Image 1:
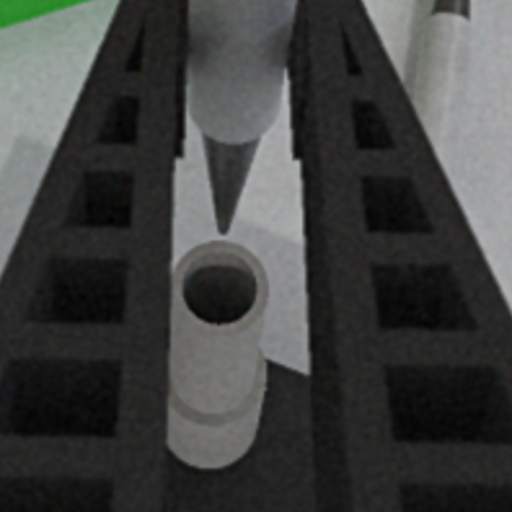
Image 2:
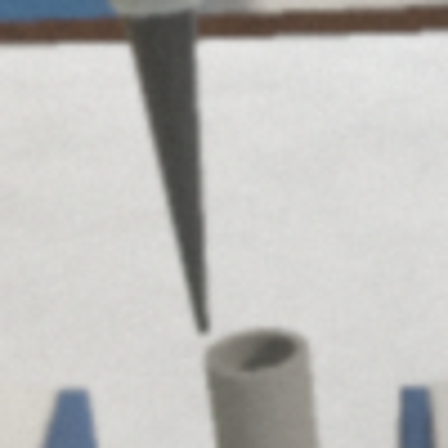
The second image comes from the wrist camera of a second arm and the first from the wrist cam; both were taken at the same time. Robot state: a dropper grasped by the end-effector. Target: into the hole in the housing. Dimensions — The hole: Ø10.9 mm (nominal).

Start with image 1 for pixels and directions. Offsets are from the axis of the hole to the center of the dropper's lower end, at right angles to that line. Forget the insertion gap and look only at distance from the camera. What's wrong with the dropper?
Too far from the camera.
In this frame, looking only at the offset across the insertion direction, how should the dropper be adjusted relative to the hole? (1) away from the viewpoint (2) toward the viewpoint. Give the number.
2
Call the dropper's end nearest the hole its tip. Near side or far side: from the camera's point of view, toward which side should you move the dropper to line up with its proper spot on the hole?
Near side
